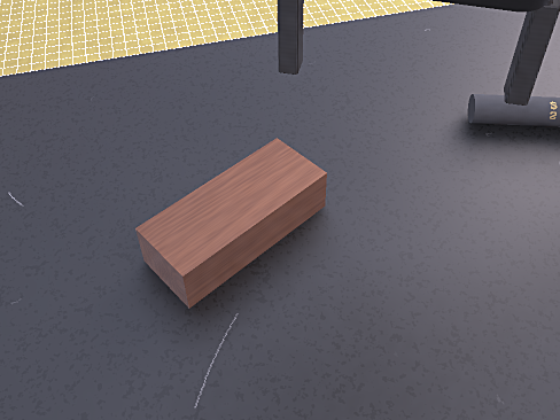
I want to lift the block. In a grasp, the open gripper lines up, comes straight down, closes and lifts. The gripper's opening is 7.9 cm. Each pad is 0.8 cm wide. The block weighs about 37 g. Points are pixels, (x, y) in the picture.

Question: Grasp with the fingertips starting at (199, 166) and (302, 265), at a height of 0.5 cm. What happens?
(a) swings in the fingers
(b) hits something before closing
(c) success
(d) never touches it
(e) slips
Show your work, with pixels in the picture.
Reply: Way in: clear.
The fingers overlap it by 1.7 cm from their tips.
Width at the pads: 3.3 cm
Once gripped, the pads press on it about 5° from head-on.
Weight: about 37 g
Center of mass: (236, 216), 0.8 cm horizontally from the middle of where it's gripped
The pads can hold that.
Answer: c
